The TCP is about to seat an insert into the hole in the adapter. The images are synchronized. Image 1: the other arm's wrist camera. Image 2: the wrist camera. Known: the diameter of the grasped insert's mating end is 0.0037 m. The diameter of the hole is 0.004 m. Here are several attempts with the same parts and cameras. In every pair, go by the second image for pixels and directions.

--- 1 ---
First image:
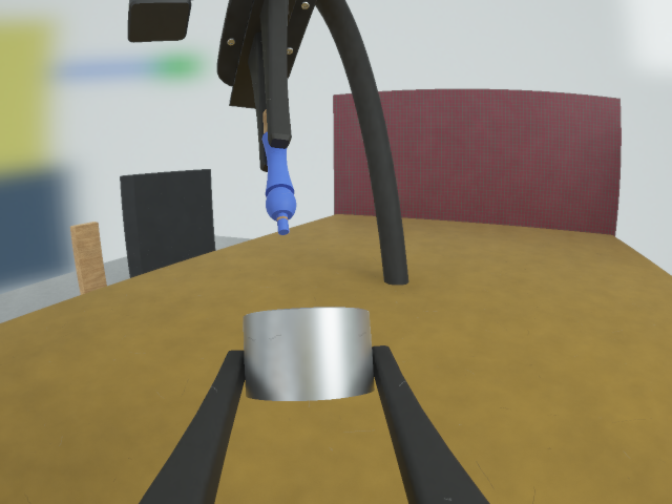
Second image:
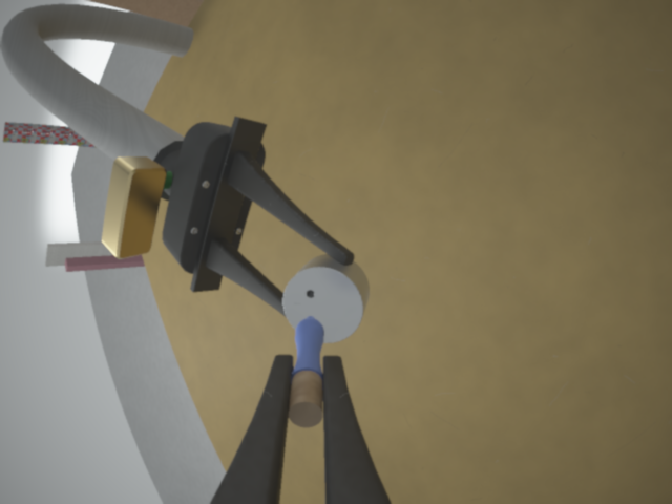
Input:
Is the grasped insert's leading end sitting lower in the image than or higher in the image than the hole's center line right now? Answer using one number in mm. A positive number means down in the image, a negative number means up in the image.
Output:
0

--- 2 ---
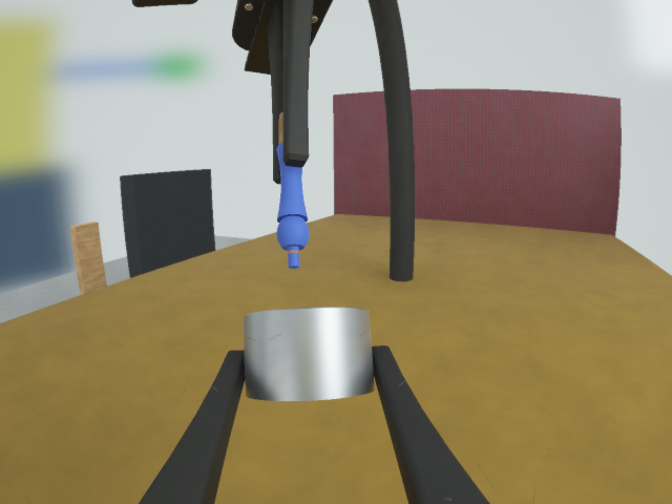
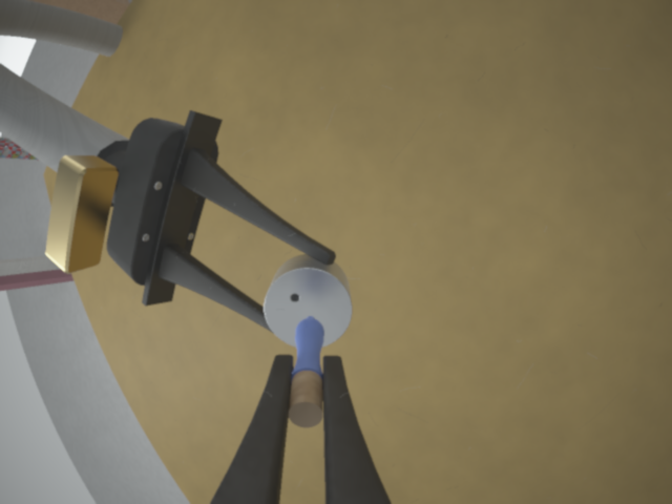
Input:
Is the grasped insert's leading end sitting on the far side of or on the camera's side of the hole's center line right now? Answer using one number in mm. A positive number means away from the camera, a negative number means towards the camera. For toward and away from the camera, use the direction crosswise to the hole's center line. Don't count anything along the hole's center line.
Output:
2

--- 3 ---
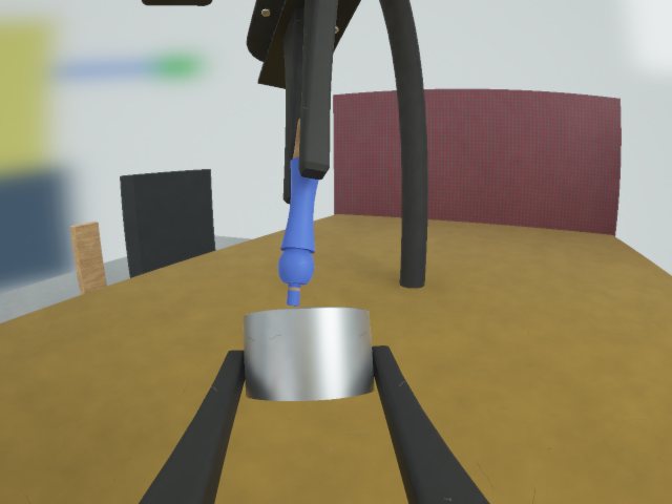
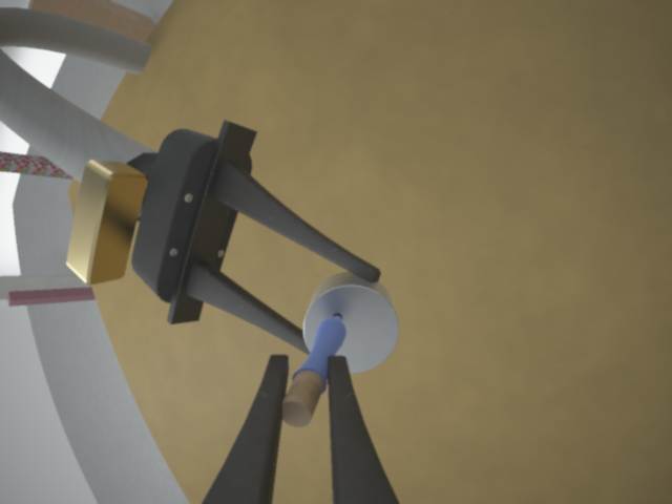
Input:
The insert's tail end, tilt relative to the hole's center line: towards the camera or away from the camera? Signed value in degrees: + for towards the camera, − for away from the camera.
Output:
-6
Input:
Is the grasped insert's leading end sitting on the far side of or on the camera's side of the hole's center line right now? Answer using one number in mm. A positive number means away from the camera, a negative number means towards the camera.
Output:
0

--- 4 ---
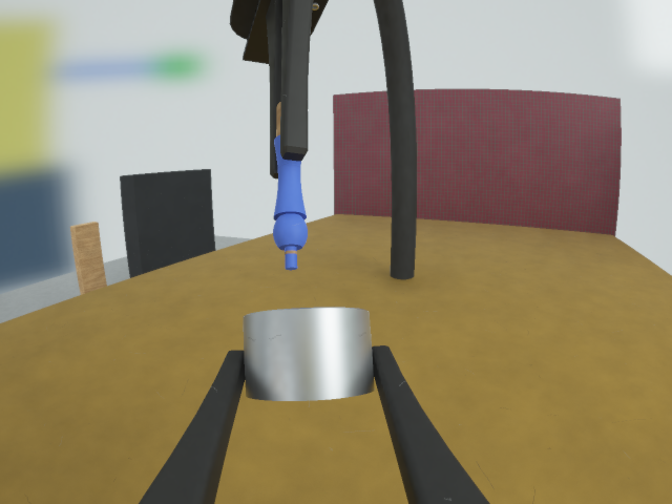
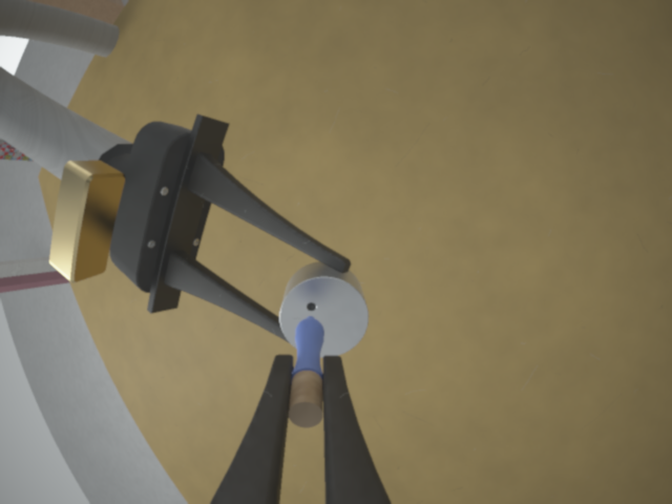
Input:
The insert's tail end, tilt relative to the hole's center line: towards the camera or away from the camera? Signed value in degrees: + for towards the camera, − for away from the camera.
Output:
0
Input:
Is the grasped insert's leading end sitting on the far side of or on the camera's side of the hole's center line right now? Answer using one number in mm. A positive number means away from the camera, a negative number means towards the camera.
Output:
0

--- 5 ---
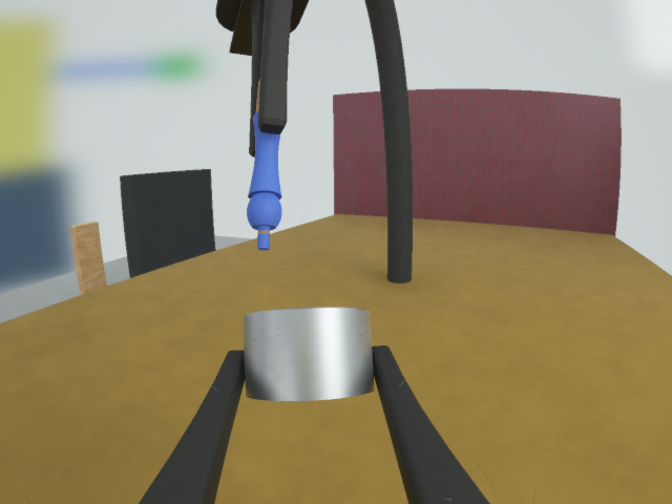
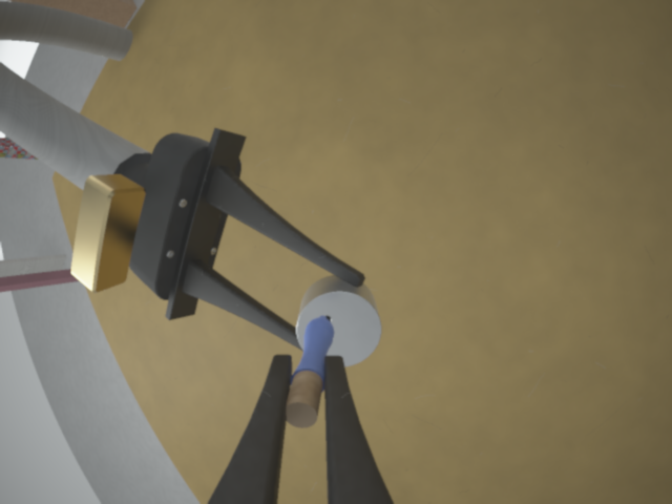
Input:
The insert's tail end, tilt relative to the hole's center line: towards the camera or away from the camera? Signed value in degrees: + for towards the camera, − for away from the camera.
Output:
-1
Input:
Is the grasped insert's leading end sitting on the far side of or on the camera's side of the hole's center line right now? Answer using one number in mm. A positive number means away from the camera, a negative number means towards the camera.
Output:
-9
